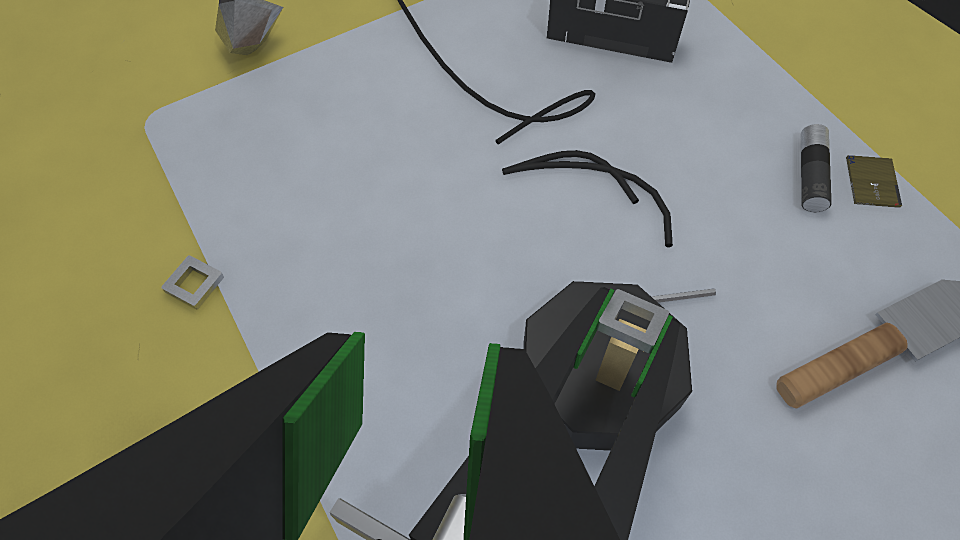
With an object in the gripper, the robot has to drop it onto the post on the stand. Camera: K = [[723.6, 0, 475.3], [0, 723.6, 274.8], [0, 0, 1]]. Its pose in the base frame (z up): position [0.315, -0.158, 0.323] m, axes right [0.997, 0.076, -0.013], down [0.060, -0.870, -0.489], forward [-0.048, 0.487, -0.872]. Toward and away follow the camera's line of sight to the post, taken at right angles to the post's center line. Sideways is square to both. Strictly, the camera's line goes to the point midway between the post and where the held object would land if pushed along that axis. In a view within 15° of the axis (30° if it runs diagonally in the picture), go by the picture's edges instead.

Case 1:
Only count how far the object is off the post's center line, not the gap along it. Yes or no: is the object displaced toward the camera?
No
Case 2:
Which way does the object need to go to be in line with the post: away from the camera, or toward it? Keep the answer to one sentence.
It needs to go toward the camera.
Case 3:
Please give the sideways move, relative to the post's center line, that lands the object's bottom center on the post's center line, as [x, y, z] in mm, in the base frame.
[-0.4, -2.1, 0.0]
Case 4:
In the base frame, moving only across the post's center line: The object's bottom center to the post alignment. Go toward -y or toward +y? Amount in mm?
-y, 2.1 mm
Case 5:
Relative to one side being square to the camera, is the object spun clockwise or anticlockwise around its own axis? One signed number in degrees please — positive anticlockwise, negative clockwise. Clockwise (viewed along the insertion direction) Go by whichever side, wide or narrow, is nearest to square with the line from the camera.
-4
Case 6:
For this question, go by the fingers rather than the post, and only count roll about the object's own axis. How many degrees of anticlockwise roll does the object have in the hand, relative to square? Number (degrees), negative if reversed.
0
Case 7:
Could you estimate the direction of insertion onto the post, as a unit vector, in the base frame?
[0.00, 0.00, -1.00]
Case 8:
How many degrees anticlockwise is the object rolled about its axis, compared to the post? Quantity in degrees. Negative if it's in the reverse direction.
-2
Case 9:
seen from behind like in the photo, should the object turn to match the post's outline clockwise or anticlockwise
anticlockwise
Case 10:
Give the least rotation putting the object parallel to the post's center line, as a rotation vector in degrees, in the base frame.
[19, -7, 0]
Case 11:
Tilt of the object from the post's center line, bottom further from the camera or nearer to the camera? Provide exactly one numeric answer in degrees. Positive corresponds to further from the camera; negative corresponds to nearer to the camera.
-20
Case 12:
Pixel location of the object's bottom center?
(631, 324)
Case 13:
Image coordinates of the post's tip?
(627, 335)
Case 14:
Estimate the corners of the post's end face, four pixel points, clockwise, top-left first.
(619, 318), (646, 329), (636, 353), (609, 342)
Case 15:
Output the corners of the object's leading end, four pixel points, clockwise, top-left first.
(614, 296), (666, 319), (650, 354), (595, 329)
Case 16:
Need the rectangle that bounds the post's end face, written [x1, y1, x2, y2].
[609, 318, 646, 353]
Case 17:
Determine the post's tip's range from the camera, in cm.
28.8 cm
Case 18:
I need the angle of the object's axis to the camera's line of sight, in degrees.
48°
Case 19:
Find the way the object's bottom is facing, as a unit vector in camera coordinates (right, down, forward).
[-0.13, 0.74, 0.66]
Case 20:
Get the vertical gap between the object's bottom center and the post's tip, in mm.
5.8 mm
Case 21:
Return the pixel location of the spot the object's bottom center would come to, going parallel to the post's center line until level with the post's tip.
(628, 331)
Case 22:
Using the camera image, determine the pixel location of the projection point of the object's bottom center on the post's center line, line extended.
(630, 329)
